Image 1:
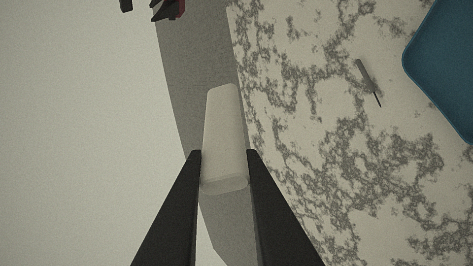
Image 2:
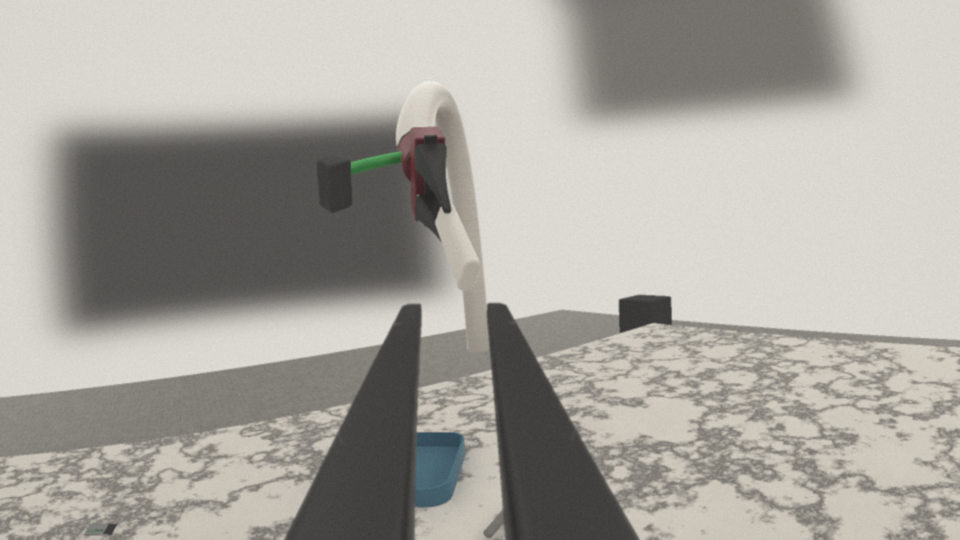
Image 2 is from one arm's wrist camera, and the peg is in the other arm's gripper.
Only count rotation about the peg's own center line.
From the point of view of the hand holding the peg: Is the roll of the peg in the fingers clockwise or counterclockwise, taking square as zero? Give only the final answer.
counterclockwise
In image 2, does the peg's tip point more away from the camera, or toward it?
toward
